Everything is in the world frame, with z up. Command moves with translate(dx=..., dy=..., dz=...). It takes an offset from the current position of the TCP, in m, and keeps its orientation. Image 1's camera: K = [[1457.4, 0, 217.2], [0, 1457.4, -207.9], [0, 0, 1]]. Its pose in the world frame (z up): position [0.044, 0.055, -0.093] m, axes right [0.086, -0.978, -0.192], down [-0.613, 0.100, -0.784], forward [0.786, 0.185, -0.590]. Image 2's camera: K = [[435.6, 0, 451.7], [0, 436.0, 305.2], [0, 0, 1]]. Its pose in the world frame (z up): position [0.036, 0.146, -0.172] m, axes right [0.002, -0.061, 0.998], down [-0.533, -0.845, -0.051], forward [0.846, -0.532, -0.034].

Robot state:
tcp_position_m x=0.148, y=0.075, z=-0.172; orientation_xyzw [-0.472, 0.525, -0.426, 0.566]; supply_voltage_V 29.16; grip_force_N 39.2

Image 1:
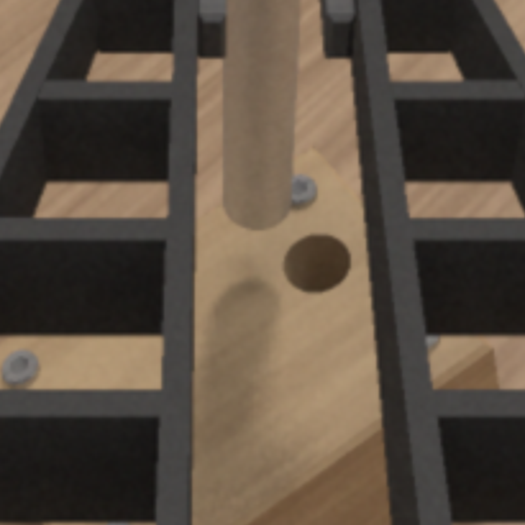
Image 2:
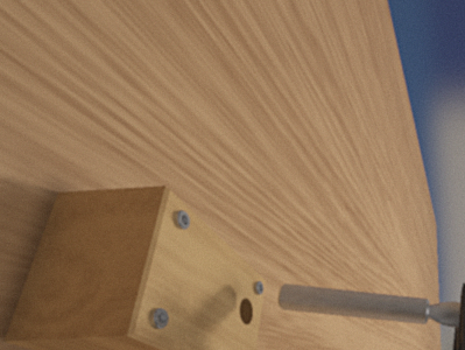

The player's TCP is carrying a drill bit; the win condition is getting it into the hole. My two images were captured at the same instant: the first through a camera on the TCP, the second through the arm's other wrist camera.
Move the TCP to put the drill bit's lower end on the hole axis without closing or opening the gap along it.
translate(dx=0.001, dy=-0.005, dz=0.000)
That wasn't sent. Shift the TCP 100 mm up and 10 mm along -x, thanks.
translate(dx=-0.010, dy=0.000, dz=0.100)
